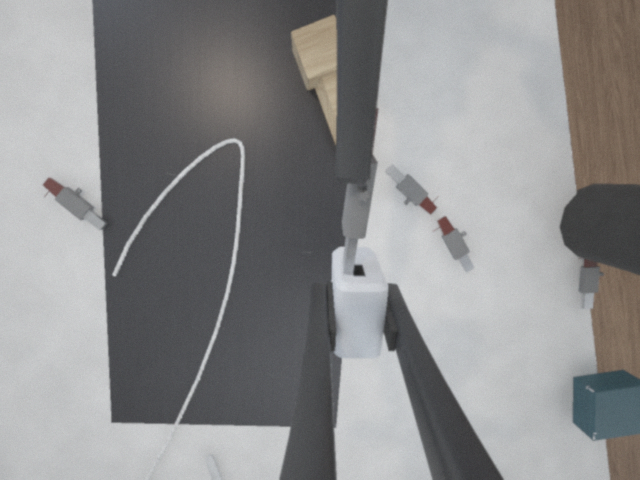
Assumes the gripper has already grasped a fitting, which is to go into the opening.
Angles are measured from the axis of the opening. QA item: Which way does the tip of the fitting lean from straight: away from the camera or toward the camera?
The tip leans 4° away from the camera.

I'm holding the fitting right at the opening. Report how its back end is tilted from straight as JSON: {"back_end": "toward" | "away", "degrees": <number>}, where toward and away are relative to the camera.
{"back_end": "toward", "degrees": 4}

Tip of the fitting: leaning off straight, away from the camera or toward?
Away

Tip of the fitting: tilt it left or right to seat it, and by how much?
Right by 5°

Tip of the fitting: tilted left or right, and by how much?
Left by 5°

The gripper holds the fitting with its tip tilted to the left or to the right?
The tip is tilted to the left.

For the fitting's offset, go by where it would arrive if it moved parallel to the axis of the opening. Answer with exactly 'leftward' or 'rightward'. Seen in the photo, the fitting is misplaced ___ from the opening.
leftward

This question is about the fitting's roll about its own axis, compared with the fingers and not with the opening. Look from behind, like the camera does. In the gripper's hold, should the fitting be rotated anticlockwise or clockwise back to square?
It should be rotated clockwise by 9 degrees.
